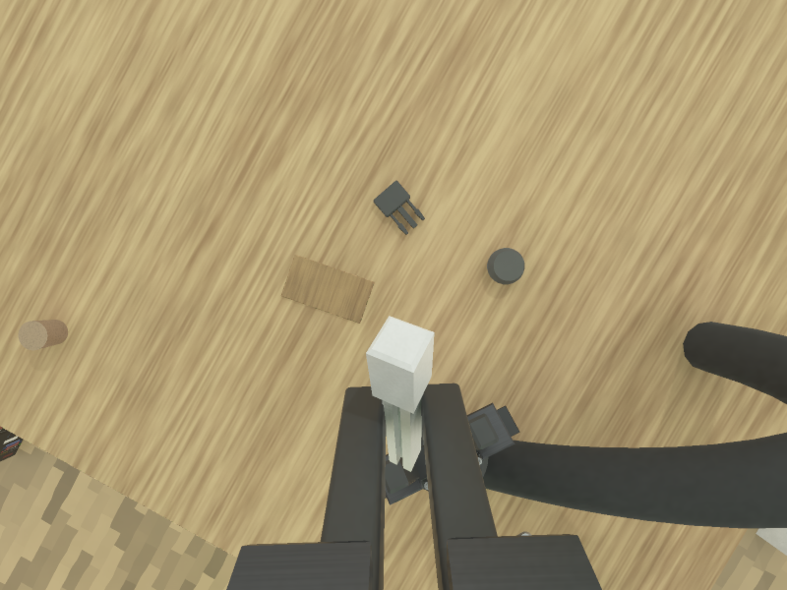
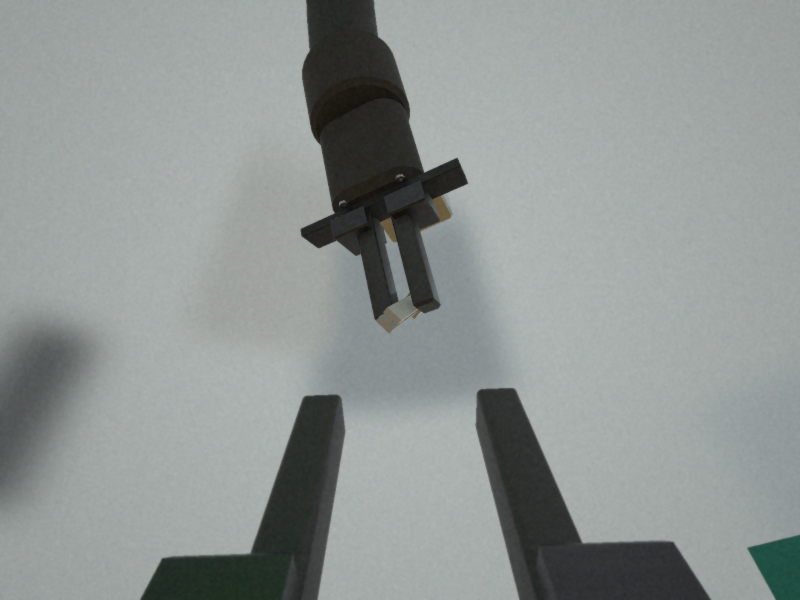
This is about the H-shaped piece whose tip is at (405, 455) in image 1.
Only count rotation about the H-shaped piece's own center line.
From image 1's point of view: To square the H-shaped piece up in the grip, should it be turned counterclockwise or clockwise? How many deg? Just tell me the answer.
Counterclockwise, 28 degrees
